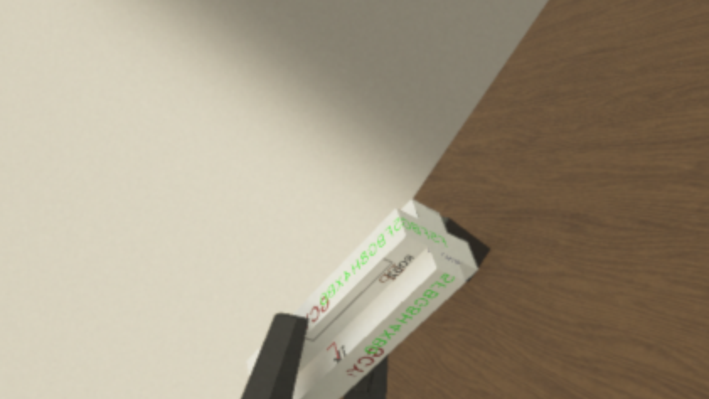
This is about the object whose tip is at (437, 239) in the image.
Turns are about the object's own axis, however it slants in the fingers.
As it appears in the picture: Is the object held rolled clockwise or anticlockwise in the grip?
Clockwise
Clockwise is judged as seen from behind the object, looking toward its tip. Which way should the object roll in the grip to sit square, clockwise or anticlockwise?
Clockwise
